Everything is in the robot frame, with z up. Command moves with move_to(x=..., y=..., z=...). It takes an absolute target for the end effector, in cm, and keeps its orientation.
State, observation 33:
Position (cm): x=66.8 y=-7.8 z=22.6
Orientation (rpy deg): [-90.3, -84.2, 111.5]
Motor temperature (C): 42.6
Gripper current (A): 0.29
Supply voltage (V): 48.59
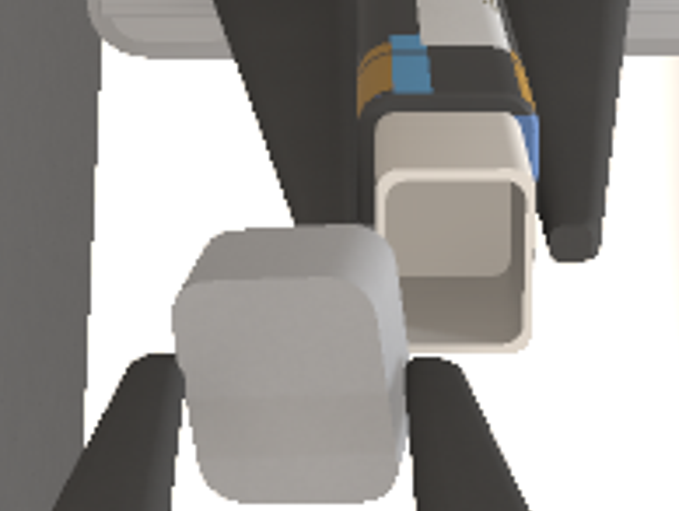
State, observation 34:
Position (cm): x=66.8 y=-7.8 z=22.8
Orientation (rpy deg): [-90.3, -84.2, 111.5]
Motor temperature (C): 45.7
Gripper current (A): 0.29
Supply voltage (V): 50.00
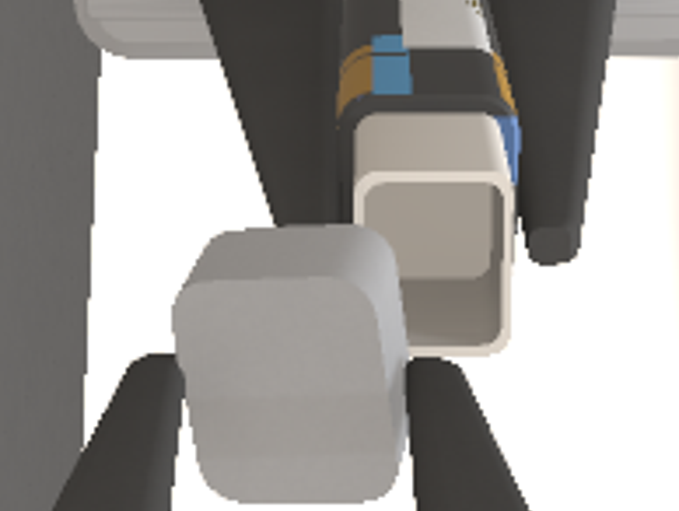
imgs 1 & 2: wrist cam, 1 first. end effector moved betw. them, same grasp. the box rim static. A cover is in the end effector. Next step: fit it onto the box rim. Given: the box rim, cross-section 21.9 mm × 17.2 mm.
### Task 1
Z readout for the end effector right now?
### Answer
22.8 cm
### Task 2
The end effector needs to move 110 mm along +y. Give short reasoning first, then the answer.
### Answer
Now at x=66.8 y=-7.8 z=22.8
Move by x=0.0 y=11.0 z=0.0
x: 66.8 + 0.0 = 66.8
y: -7.8 + 11.0 = 3.2
z: 22.8 + 0.0 = 22.8
So: move_to(x=66.8, y=3.2, z=22.8)
